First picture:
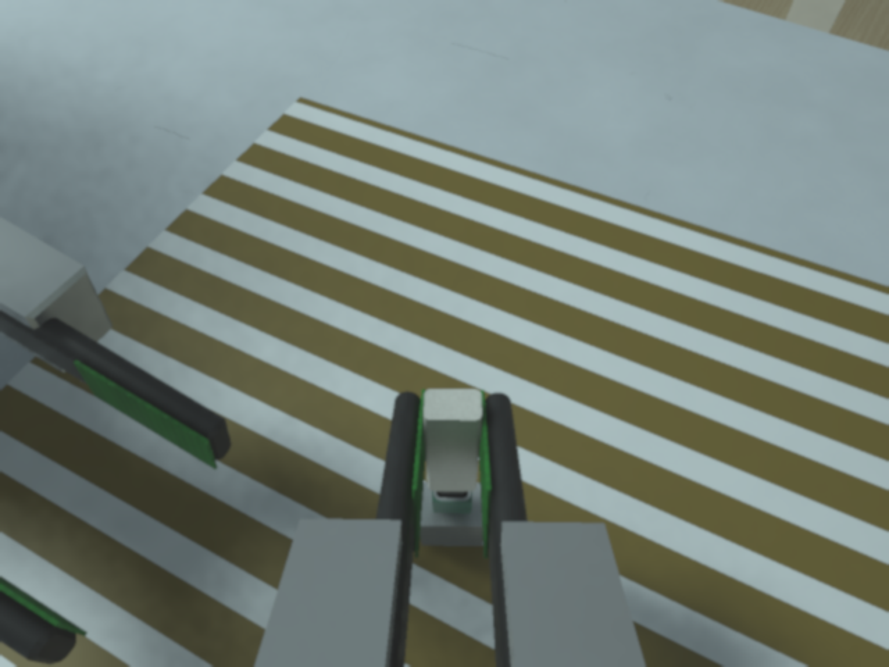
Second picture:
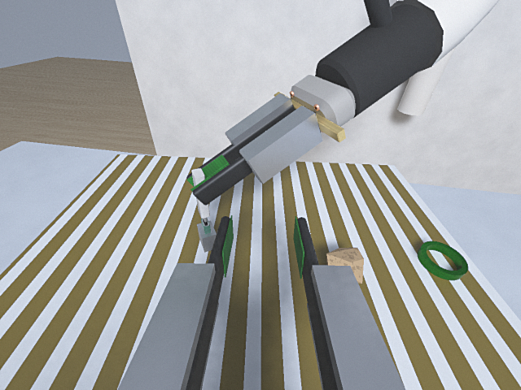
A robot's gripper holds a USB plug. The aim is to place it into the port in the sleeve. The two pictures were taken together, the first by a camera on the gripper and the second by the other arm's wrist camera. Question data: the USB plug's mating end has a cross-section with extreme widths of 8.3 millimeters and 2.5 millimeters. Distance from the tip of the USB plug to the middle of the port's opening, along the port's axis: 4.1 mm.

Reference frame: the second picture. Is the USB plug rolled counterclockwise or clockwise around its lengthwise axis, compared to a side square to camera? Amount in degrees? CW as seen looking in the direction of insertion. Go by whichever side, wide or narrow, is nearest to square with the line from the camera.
Unclear from this view: probably between 1° clockwise and 35° counterclockwise. A closer look or another angle would help.
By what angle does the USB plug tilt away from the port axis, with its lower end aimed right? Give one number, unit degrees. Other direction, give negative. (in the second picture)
0
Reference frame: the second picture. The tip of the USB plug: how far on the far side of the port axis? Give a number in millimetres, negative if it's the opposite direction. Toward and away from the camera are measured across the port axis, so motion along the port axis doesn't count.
-0.1
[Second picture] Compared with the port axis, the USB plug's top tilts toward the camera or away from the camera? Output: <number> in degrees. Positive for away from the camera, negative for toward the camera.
0
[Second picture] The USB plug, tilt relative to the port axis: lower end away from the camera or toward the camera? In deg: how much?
0°
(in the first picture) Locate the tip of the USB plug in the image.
(451, 487)
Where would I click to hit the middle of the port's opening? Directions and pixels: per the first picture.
(452, 492)
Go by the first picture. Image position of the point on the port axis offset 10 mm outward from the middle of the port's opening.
(452, 479)
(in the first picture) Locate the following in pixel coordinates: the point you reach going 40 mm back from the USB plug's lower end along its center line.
(452, 422)
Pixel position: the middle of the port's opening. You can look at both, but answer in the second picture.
(205, 222)
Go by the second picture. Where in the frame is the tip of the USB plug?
(205, 219)
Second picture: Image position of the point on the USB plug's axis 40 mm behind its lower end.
(199, 182)
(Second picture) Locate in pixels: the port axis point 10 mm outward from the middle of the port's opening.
(204, 214)
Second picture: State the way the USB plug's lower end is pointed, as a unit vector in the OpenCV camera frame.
[-0.04, 0.78, 0.63]
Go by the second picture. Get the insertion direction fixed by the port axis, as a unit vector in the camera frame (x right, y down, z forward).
[-0.04, 0.78, 0.63]
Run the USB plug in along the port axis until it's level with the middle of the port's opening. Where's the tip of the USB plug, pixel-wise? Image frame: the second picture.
(205, 222)
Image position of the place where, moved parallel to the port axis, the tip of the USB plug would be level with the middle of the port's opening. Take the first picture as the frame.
(451, 492)
